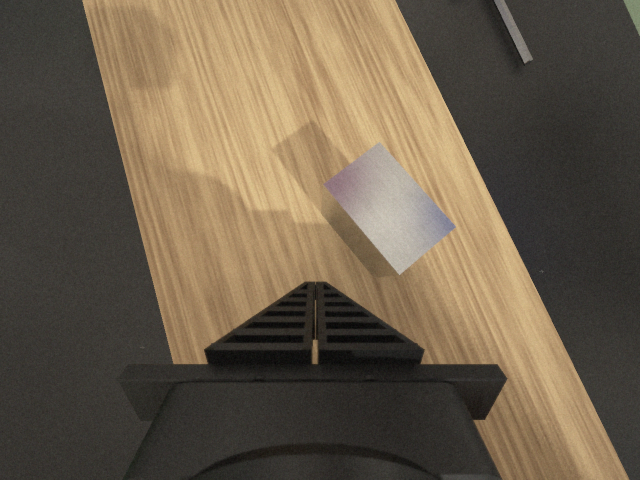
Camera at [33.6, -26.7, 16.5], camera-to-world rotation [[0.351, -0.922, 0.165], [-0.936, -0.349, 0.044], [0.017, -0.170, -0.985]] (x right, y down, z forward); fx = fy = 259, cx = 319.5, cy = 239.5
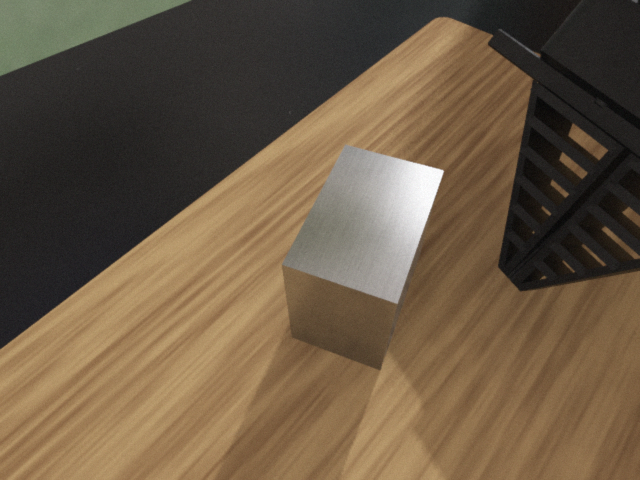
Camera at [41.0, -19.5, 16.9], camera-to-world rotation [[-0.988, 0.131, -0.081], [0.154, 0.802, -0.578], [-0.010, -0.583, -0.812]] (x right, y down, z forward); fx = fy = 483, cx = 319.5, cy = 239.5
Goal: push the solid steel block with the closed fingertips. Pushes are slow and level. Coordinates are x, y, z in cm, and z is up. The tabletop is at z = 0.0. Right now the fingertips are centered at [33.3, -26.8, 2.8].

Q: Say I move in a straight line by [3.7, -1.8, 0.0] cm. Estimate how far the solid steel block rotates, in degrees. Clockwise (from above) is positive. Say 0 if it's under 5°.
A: -23

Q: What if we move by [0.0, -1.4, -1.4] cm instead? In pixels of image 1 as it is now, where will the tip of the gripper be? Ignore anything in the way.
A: [339, 299]

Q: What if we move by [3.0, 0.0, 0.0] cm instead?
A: [335, 237]

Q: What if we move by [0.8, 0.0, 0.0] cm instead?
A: [321, 275]
